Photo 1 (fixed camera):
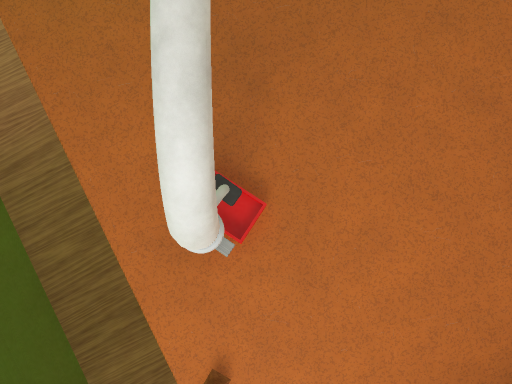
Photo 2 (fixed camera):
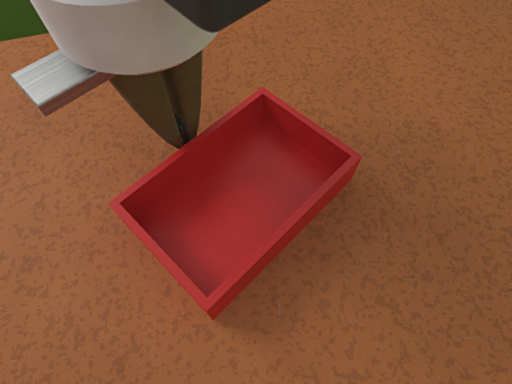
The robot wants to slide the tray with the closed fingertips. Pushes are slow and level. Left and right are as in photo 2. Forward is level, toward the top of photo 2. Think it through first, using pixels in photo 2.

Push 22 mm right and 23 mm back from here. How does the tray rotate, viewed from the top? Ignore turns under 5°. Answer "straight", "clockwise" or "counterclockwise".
Center of mass: (240, 193)
Path: (180, 136) to (215, 168)
The line of the push goes through the center of mass.
That leaves almost no lever to turn it.
Answer: straight
